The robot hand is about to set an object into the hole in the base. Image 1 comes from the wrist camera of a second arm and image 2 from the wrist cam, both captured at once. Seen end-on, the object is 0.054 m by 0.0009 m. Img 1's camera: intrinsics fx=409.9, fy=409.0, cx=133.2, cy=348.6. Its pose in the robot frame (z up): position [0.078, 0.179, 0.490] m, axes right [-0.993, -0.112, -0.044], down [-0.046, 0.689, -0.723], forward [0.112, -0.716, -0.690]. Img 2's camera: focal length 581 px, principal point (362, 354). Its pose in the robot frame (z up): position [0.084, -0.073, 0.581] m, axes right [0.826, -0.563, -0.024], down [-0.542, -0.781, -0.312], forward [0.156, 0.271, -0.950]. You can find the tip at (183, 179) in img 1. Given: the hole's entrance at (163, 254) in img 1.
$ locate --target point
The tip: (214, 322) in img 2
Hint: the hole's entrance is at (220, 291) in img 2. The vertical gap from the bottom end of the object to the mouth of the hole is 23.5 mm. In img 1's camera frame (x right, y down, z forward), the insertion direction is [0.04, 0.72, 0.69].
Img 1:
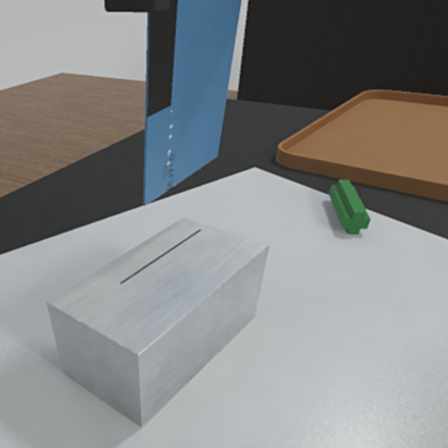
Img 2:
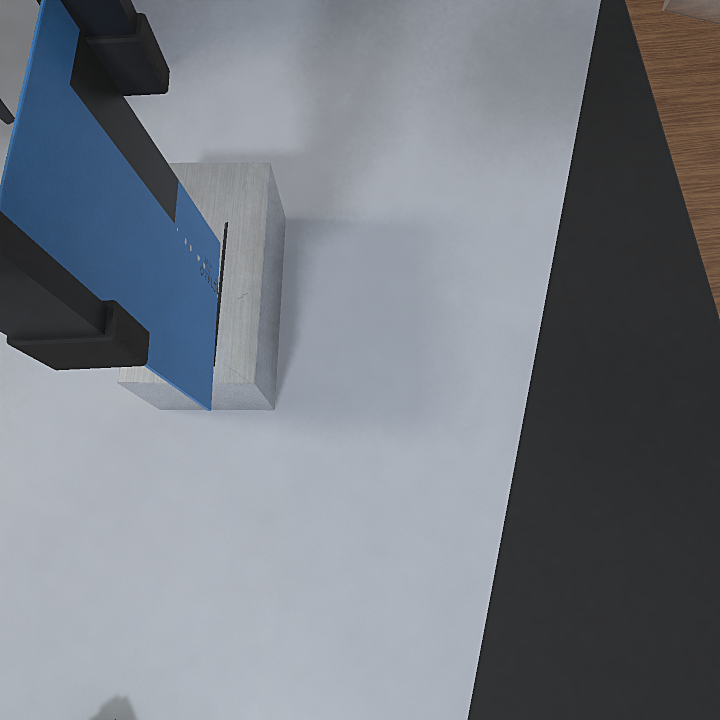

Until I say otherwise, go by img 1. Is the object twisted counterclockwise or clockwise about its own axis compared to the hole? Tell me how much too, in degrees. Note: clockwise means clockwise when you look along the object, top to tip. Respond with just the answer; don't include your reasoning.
counterclockwise, 3°
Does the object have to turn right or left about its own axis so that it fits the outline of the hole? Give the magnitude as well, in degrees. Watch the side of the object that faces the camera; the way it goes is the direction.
left, 3°
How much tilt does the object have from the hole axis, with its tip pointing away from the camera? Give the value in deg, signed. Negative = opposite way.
5
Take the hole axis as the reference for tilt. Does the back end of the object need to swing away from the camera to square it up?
Yes
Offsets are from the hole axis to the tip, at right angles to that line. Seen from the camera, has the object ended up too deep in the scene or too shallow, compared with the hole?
Too deep
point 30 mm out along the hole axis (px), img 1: (164, 183)
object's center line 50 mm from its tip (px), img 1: (197, 31)
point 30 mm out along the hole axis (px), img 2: (194, 249)
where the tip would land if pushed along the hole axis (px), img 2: (233, 348)
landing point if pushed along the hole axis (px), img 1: (181, 231)
